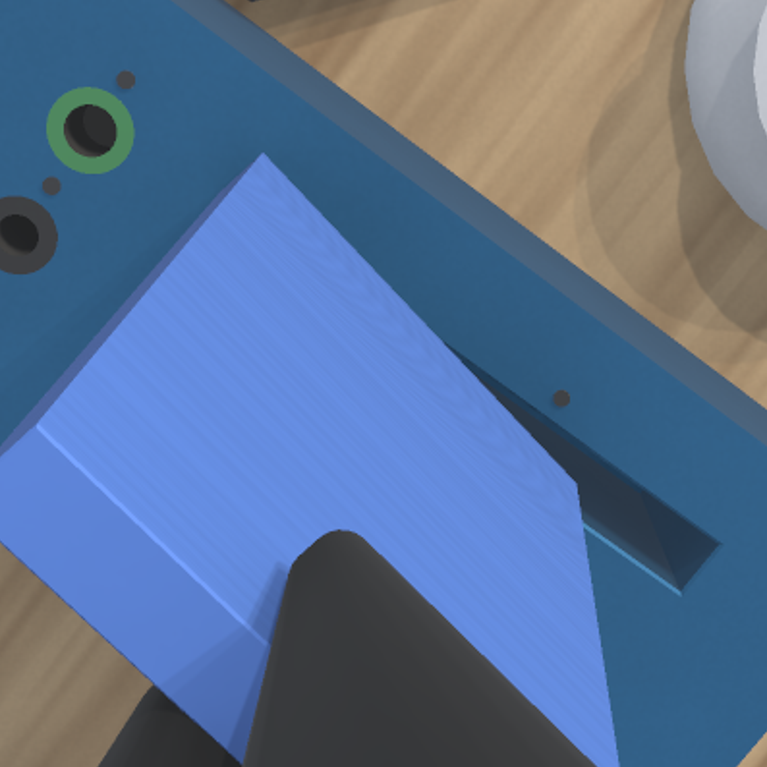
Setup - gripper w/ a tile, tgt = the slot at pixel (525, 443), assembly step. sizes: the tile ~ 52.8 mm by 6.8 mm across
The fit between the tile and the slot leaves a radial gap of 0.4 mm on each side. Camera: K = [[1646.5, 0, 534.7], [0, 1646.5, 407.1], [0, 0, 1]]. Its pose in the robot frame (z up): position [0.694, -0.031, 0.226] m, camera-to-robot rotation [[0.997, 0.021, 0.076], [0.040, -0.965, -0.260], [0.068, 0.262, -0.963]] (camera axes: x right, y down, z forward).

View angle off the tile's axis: 16°

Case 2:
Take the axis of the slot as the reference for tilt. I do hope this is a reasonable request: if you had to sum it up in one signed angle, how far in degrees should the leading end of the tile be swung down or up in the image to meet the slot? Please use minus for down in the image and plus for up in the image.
-2°

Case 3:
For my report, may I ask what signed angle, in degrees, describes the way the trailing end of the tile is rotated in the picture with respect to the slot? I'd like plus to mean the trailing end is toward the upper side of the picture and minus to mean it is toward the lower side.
-2°

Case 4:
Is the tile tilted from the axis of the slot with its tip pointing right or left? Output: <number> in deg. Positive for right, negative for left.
2

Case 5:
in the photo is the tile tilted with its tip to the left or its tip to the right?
right
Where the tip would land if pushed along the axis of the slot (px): (403, 341)

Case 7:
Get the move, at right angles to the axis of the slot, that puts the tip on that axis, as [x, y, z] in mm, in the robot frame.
[14.6, -12.1, 0.0]
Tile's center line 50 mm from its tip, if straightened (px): (398, 472)

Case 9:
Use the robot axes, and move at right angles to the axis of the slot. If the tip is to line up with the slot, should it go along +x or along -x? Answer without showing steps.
+x

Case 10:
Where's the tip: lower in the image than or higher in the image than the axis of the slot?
Higher

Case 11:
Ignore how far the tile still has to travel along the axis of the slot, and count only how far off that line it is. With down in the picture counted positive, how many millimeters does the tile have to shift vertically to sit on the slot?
12.6 mm

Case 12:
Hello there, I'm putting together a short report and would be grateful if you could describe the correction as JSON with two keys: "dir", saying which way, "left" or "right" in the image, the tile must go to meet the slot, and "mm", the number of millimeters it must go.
{"dir": "right", "mm": 14.1}

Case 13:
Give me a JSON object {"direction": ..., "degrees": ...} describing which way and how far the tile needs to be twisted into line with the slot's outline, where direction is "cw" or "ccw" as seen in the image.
{"direction": "ccw", "degrees": 11}

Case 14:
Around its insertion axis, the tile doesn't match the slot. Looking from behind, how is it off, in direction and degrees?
Clockwise by 11°
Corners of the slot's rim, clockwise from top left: (359, 284), (719, 545), (680, 592), (321, 336)

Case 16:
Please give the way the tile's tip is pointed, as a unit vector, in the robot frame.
[0.04, 0.04, -1.00]
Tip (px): (403, 342)
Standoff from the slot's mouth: 0.4 mm
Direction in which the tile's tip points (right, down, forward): [-0.03, -0.30, 0.95]
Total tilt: 3°
